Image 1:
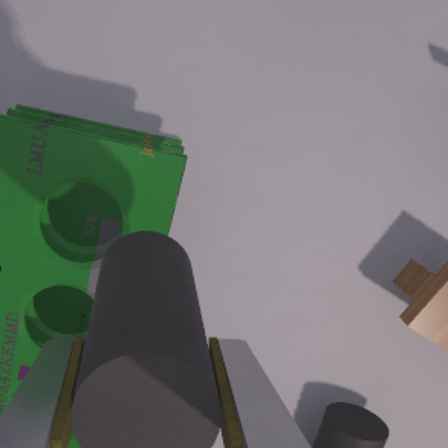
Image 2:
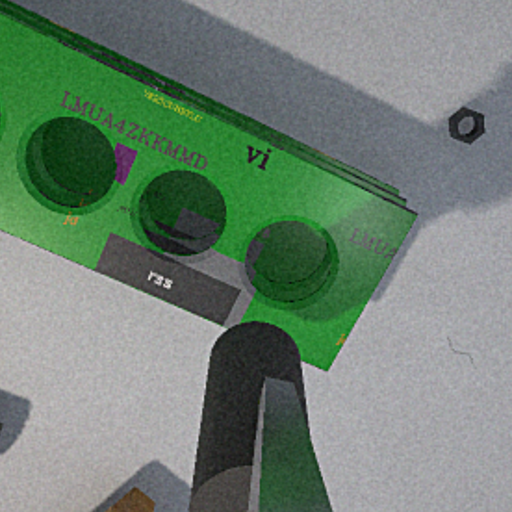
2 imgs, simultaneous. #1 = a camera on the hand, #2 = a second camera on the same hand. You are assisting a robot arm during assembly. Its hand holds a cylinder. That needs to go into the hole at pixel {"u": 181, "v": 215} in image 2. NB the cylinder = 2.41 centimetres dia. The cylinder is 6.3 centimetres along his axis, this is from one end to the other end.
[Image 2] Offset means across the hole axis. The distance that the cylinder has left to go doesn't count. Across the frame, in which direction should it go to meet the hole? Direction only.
left

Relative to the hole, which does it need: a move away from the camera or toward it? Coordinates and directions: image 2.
toward

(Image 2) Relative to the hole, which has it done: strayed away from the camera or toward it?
away
